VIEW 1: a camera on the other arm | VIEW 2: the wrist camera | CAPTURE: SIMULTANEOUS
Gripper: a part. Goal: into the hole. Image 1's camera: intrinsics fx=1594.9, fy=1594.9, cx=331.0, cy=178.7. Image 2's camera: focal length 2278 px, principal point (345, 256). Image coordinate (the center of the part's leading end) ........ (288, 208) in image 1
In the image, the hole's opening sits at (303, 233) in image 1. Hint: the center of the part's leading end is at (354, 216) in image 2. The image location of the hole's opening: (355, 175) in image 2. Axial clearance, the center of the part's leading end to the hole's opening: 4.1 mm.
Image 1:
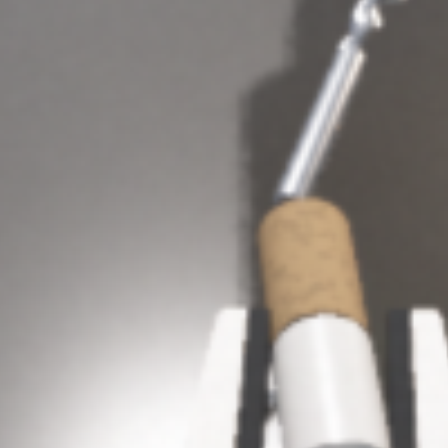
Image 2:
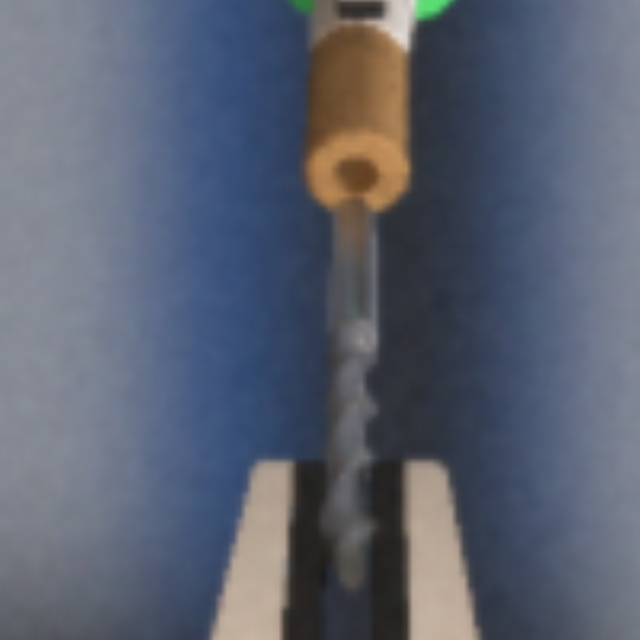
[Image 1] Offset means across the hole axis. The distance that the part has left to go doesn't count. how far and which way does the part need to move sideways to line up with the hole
1.2 mm right
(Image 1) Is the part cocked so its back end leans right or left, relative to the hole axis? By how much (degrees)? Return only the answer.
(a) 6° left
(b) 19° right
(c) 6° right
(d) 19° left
b
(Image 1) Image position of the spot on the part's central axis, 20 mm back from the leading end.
(333, 100)
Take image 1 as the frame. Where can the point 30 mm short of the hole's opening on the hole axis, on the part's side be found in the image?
(279, 70)
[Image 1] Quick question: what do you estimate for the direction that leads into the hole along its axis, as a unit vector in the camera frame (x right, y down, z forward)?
[0.11, 0.59, -0.80]
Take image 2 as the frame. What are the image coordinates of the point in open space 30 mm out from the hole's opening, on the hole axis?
(349, 414)
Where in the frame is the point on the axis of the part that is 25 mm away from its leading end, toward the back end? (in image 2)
(353, 323)
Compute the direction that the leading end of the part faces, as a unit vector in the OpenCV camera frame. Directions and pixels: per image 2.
[0.01, -0.34, 0.94]
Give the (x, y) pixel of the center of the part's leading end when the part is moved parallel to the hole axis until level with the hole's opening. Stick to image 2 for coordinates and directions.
(355, 186)
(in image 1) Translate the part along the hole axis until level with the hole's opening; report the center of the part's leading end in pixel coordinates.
(291, 234)
